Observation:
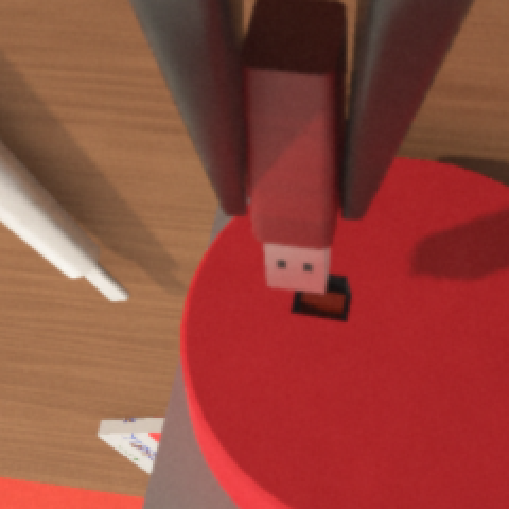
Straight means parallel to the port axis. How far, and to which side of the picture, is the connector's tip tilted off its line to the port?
2.7° to the right
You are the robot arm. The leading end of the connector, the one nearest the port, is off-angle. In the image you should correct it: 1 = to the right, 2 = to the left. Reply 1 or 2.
2
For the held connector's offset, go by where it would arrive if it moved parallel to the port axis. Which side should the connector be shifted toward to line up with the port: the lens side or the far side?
the far side
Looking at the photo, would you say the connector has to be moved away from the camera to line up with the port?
Yes
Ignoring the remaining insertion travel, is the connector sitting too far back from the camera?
No.
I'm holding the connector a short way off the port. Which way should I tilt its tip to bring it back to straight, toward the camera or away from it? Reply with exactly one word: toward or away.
away
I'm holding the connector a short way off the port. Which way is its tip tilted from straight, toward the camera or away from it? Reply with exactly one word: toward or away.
toward
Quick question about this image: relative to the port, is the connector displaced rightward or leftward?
It's displaced leftward.
